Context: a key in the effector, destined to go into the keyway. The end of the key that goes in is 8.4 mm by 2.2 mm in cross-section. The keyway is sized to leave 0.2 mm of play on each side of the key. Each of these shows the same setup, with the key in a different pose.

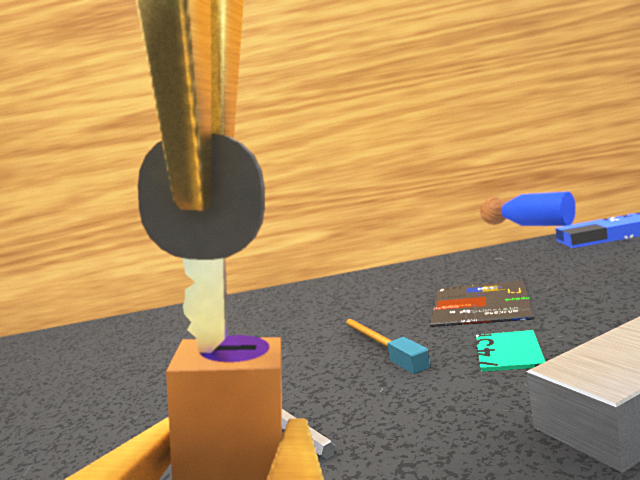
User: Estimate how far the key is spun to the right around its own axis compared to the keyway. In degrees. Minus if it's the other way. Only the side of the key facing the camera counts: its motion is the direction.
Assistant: -10
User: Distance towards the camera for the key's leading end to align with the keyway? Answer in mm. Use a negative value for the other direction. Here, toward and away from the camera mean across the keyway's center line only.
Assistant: -0.8
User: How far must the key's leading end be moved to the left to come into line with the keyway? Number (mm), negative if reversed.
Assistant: -5.7
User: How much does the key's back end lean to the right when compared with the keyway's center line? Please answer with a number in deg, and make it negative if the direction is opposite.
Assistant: 0

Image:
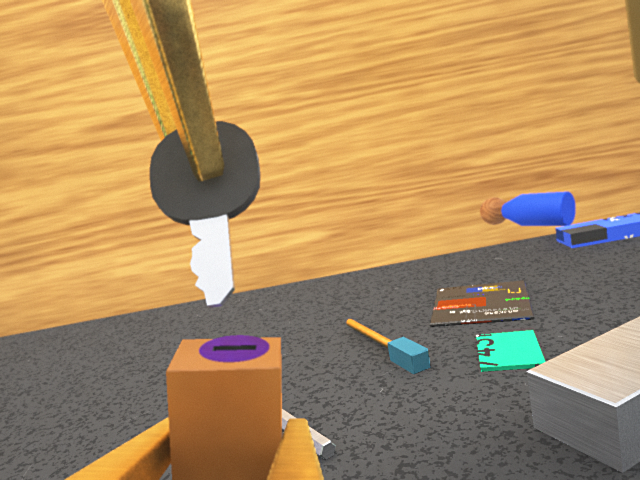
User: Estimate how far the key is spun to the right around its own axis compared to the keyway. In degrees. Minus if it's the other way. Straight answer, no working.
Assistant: -6
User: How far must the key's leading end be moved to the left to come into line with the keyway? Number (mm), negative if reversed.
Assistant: -3.7
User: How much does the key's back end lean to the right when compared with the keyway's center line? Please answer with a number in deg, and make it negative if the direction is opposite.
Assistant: -2

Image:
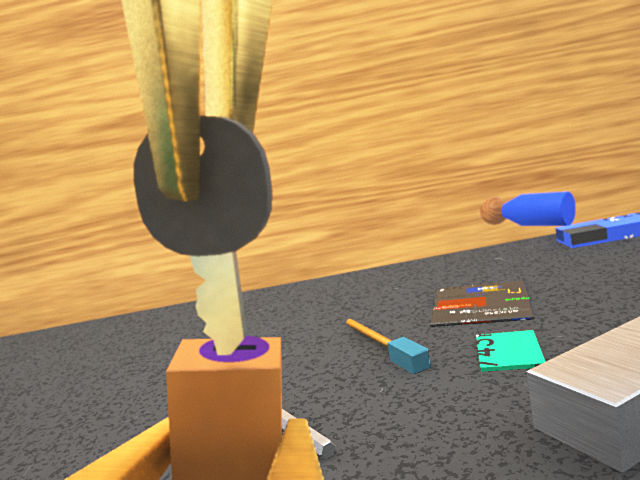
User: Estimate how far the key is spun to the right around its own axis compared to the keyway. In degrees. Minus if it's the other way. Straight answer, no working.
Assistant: -14
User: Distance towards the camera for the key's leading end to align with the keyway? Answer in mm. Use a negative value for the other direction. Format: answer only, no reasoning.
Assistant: -9.3
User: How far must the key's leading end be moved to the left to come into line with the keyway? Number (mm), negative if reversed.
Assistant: -1.7
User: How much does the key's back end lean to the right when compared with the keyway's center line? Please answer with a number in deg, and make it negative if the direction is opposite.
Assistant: -6

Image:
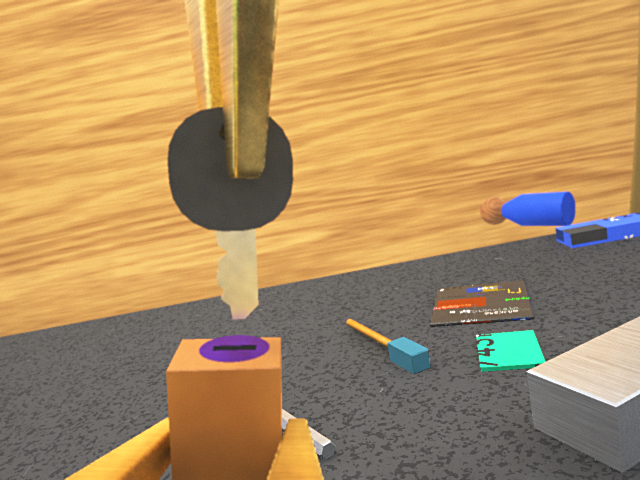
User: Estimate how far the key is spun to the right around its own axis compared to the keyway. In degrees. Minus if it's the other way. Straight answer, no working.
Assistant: 4
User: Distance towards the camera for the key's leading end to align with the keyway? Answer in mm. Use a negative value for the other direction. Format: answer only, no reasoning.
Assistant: 4.1
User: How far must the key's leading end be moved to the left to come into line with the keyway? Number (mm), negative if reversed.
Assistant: 1.1
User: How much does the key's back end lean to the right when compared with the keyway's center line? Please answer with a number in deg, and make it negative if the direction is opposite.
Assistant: -1

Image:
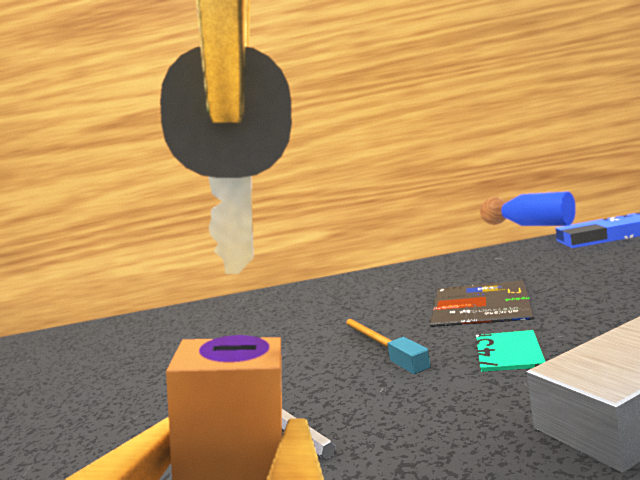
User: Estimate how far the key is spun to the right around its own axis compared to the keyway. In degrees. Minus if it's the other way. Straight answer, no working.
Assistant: 0
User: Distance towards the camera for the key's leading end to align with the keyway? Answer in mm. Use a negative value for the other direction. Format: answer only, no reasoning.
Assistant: 0.0
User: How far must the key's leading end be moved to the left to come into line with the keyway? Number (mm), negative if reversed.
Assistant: 0.0
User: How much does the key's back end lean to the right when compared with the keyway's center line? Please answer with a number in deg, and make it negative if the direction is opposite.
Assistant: 0

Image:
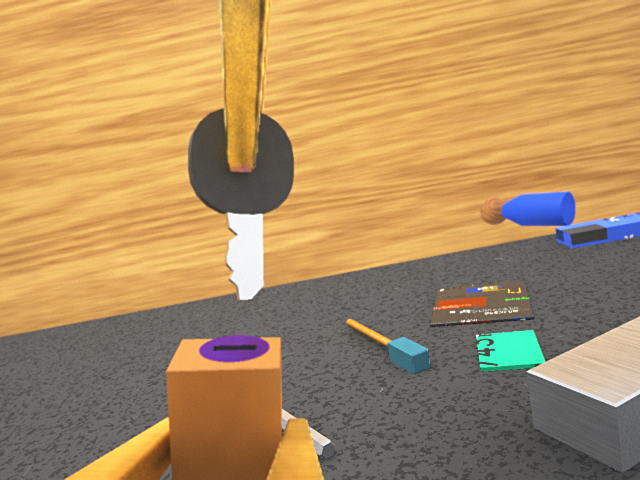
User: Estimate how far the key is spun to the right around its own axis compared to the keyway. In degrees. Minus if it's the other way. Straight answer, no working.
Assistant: 22
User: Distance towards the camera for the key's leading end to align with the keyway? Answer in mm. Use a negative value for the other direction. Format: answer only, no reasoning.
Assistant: 10.6
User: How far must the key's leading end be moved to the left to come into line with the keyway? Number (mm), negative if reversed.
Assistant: 2.3
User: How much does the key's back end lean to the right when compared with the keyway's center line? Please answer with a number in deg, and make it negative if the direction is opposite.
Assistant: 1

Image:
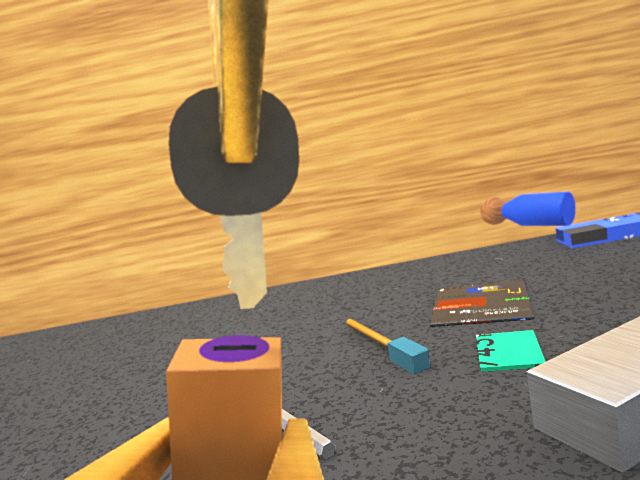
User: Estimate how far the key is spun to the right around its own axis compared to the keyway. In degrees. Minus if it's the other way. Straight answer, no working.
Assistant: 3
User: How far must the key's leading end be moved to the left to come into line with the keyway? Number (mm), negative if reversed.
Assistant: 2.7
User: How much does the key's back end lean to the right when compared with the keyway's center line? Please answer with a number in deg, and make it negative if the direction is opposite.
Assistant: -3

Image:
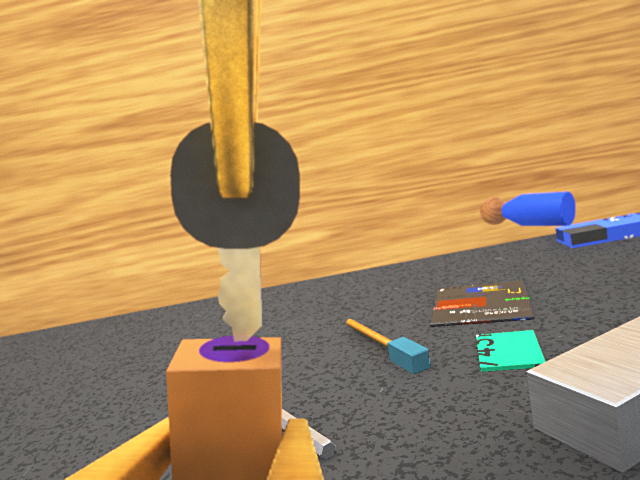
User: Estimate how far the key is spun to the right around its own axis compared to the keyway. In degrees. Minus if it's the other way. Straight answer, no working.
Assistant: 0
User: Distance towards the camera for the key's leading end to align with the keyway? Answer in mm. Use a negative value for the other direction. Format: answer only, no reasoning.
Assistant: -1.6
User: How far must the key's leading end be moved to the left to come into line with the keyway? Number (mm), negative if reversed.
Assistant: 1.3
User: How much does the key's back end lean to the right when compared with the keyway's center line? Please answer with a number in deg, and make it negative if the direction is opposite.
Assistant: 0
